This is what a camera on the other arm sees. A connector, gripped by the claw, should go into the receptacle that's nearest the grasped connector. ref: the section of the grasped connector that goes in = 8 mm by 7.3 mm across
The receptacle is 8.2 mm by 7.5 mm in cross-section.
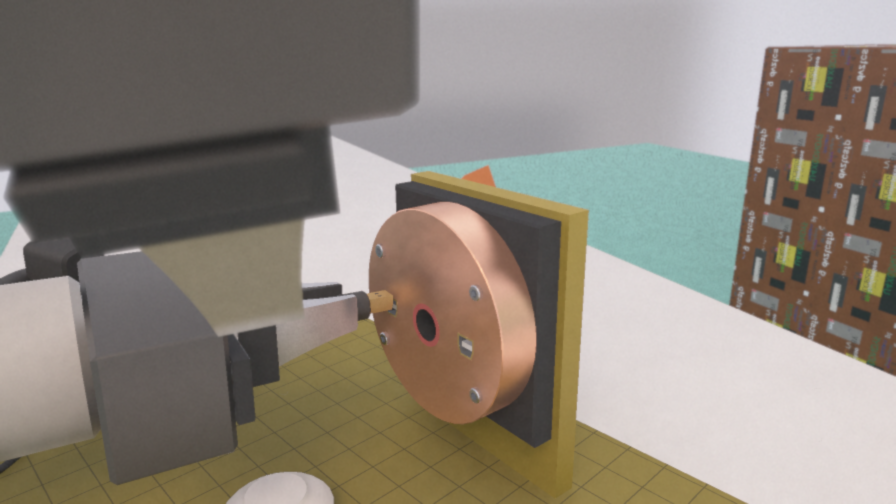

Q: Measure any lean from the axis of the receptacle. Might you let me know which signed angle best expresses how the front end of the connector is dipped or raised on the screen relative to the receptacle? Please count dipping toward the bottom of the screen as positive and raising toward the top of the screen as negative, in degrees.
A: +5.4°
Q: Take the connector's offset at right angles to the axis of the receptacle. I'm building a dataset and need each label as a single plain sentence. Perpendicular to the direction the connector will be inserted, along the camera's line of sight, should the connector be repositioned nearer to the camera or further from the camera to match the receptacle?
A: It should be repositioned further from the camera.
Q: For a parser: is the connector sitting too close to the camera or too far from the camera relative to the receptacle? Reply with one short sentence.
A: It is too close to the camera.
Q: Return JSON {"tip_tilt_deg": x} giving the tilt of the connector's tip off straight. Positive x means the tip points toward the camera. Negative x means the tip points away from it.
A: {"tip_tilt_deg": 5.8}
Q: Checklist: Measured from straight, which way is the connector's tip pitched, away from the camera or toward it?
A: The tip is pitched 5.8° toward the camera.
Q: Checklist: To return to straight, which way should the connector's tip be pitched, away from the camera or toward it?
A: The tip should be pitched 5.8° away from the camera.
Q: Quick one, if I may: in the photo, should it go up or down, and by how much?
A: Down, 3.0 mm
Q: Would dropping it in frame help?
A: Yes
